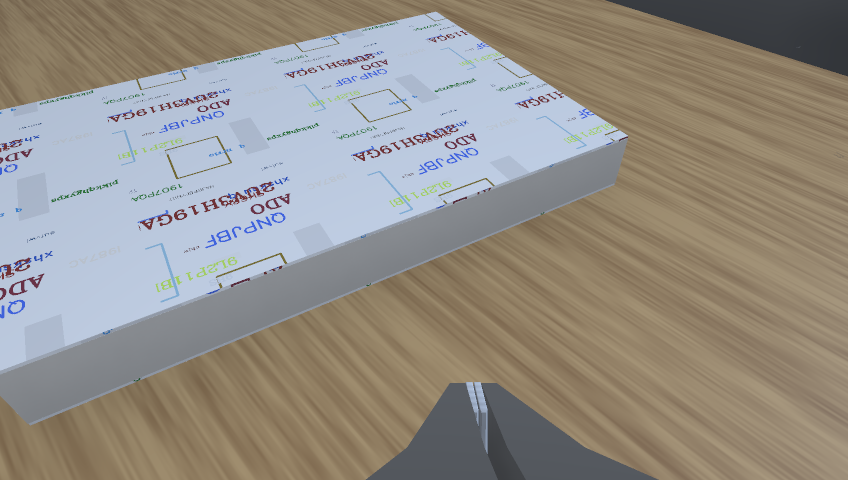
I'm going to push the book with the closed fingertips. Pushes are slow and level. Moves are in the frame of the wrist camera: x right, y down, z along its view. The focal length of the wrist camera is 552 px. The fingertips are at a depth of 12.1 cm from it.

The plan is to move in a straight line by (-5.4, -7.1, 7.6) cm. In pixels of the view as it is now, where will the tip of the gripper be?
(302, 142)

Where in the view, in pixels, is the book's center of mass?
(301, 149)

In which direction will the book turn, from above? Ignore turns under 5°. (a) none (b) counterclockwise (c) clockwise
a
